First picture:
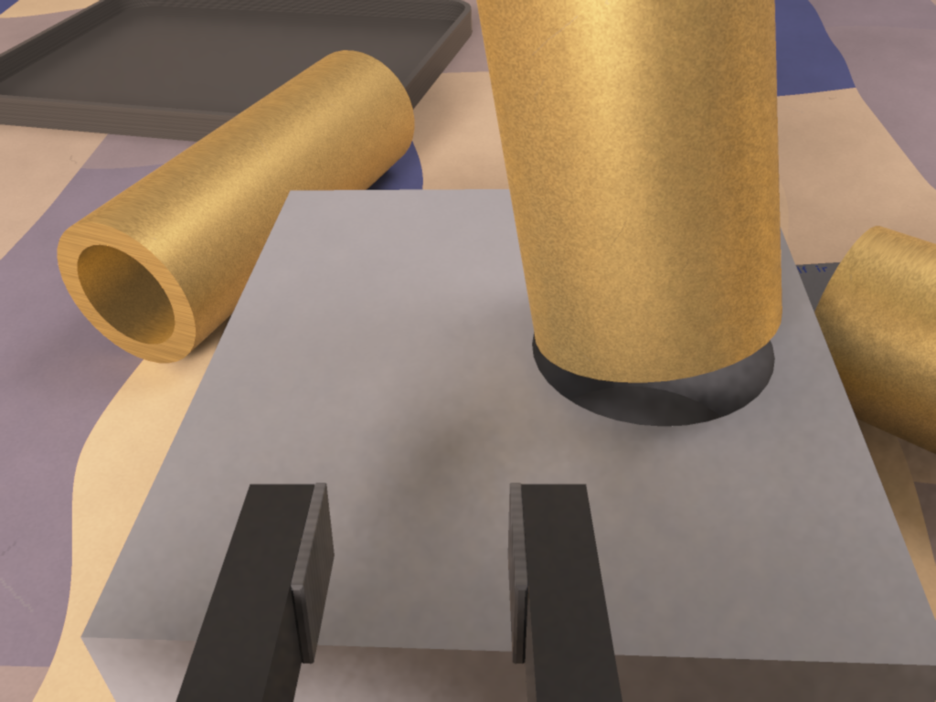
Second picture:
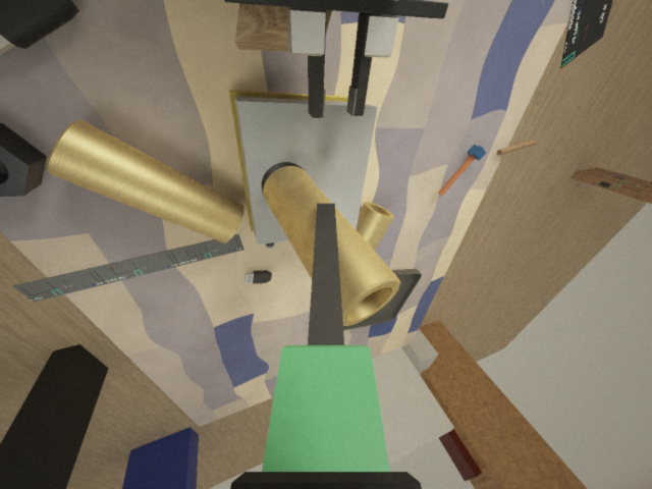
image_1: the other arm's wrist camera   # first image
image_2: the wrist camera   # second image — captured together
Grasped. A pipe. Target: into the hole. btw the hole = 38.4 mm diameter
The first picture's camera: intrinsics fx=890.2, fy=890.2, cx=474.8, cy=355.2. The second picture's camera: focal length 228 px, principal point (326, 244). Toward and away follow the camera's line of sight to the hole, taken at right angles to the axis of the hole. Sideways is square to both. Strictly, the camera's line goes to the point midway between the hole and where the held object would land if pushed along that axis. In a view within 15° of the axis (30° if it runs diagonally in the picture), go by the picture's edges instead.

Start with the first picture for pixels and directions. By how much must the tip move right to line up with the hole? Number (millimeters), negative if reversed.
-0.1
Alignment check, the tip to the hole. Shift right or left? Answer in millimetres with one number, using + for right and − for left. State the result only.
-0.1
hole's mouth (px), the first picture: (651, 344)
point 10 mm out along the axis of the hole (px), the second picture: (288, 191)
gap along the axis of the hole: 5.3 mm
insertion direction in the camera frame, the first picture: [0.04, 0.78, 0.62]
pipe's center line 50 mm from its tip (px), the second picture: (316, 229)
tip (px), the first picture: (654, 318)
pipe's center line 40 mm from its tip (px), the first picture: (628, 60)
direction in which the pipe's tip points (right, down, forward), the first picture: [0.18, 0.86, 0.47]
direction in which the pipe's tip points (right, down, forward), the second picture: [-0.48, -0.67, 0.57]
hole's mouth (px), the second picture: (285, 186)
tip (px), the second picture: (287, 189)
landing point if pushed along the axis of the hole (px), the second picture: (285, 186)
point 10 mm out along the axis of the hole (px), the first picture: (656, 293)
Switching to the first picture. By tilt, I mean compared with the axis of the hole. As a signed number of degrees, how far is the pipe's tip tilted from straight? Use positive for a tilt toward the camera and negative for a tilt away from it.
+8°
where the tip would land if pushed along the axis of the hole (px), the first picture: (651, 344)
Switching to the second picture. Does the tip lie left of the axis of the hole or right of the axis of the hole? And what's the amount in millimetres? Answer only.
left, 0.1 mm
